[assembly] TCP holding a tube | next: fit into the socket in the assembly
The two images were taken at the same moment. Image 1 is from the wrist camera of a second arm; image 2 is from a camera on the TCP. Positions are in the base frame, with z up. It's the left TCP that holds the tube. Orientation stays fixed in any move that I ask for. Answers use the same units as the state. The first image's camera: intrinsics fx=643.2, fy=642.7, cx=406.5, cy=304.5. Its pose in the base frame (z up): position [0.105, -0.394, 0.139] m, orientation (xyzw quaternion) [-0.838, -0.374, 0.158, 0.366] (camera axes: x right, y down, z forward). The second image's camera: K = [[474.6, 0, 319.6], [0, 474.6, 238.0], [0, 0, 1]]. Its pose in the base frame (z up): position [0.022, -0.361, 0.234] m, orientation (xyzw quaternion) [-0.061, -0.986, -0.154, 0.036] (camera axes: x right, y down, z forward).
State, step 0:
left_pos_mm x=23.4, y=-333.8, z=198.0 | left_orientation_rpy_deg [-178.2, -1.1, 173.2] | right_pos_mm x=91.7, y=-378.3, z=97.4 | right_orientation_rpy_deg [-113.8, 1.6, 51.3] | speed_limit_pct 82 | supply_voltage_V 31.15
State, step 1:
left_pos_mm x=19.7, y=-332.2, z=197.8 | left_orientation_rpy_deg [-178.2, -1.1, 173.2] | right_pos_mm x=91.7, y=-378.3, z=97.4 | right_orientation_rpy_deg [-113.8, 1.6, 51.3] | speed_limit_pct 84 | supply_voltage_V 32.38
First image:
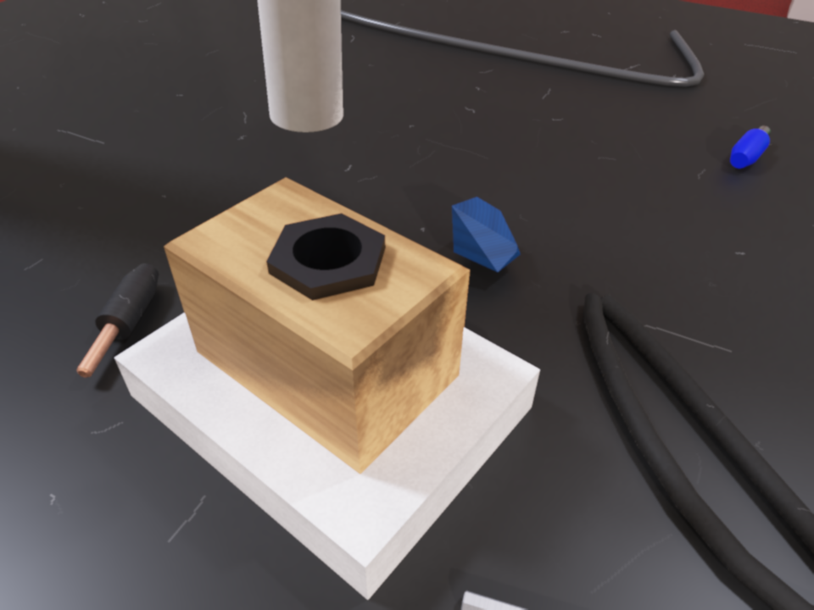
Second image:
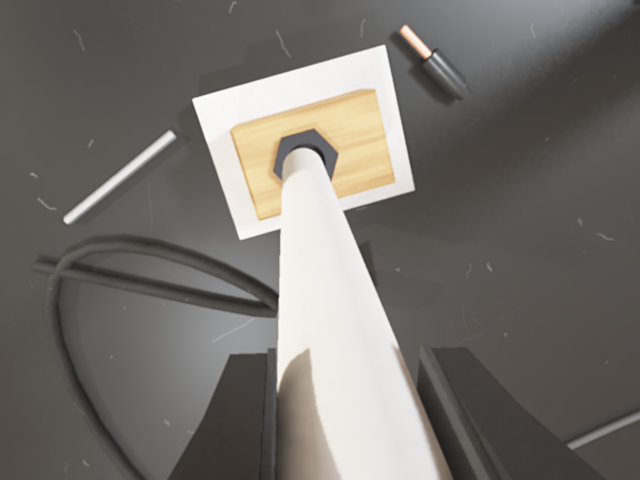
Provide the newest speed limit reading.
84%
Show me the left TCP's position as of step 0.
x=23.4, y=-333.8, z=198.0
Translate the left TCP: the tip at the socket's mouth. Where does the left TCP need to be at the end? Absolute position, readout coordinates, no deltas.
x=17.1, y=-328.8, z=165.4
